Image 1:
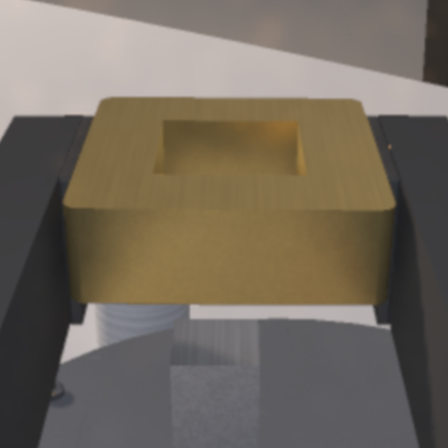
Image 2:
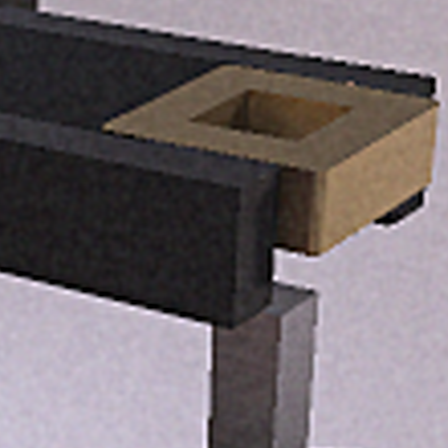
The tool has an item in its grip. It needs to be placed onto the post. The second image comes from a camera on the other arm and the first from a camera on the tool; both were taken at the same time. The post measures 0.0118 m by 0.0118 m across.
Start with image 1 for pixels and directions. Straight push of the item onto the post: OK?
Yes. It's lined up and straight, so push it straight on.
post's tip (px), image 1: (215, 341)
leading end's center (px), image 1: (229, 233)
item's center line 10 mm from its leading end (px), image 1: (230, 162)
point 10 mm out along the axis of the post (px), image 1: (215, 277)
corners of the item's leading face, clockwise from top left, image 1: (104, 175), (356, 177), (389, 306), (68, 304)
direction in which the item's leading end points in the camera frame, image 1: [-0.01, 0.92, 0.40]
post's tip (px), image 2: (266, 295)
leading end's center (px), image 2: (267, 195)
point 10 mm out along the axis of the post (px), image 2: (270, 233)
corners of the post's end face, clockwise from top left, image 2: (213, 300), (252, 276), (319, 291), (281, 316)
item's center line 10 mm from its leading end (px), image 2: (271, 129)
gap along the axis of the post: 16.4 mm
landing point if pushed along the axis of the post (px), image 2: (261, 300)
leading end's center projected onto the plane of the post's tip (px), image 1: (229, 340)
